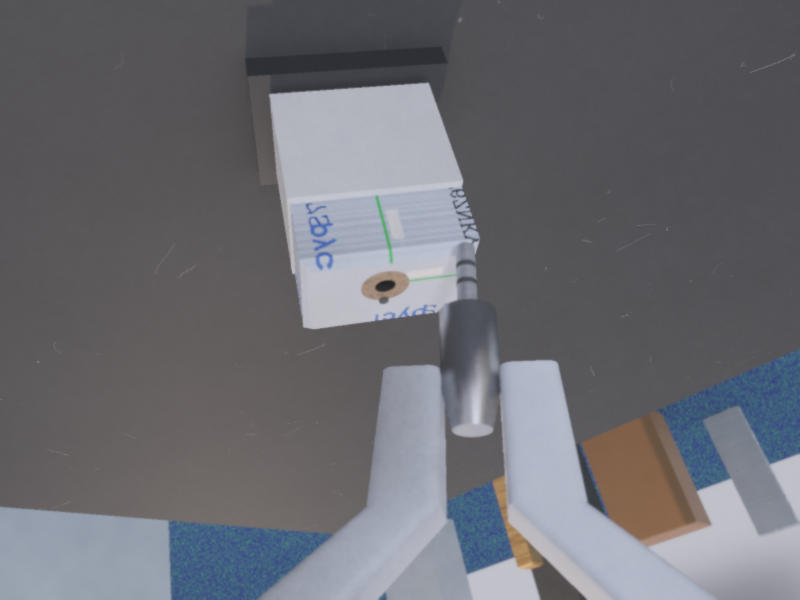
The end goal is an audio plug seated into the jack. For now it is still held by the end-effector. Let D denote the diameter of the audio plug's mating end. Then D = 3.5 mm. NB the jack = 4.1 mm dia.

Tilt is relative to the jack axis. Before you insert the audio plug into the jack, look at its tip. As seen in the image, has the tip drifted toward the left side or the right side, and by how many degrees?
The right side, 13 degrees
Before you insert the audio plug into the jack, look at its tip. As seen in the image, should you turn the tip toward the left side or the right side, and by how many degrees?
The left side, 13 degrees
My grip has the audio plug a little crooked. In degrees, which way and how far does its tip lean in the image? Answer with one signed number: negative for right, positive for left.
-13°
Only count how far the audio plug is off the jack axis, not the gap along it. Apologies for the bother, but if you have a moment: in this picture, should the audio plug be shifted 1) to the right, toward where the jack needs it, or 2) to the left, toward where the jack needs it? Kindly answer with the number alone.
2
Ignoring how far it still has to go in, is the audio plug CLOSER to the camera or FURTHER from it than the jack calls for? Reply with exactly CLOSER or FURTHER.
CLOSER
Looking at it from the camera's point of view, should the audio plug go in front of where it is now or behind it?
behind
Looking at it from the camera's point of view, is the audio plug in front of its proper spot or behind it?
front
